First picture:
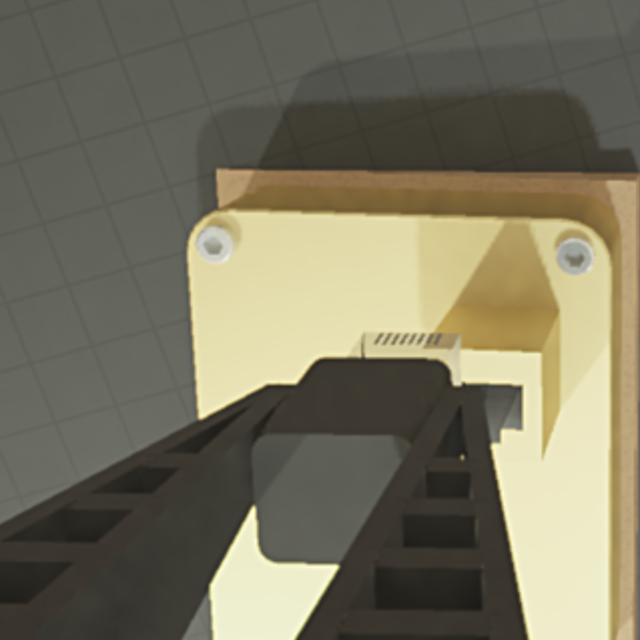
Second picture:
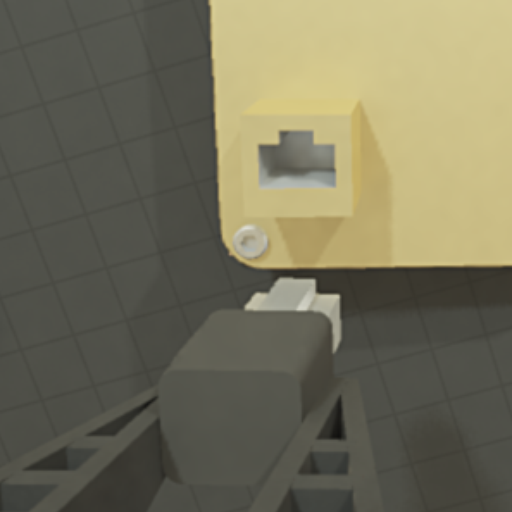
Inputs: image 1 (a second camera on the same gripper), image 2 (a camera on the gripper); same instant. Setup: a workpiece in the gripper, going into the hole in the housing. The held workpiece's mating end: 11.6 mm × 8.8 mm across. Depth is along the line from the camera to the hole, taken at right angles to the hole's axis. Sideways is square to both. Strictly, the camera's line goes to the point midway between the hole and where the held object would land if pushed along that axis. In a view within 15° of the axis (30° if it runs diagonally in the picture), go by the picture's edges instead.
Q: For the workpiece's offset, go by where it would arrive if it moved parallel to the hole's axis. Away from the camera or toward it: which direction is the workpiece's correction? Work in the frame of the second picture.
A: Toward the camera.

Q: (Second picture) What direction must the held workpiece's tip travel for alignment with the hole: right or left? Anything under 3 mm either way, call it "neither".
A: Left

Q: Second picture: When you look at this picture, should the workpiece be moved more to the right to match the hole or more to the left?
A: left

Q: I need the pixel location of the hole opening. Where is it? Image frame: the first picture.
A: (481, 405)

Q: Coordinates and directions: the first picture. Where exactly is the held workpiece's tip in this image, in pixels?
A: (413, 357)

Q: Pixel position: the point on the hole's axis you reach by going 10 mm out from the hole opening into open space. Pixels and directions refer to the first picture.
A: (464, 438)

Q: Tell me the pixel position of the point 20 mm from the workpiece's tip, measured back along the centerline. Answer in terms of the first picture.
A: (370, 435)

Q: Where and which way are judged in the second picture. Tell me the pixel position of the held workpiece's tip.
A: (298, 315)

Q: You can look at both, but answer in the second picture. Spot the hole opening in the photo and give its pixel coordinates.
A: (297, 166)

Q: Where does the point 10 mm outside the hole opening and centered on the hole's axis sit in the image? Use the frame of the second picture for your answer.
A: (287, 180)

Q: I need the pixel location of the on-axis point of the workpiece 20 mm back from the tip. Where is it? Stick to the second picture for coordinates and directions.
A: (261, 377)

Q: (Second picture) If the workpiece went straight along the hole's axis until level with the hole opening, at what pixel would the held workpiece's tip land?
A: (318, 265)

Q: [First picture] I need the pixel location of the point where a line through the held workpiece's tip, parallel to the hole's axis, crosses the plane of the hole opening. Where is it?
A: (458, 294)
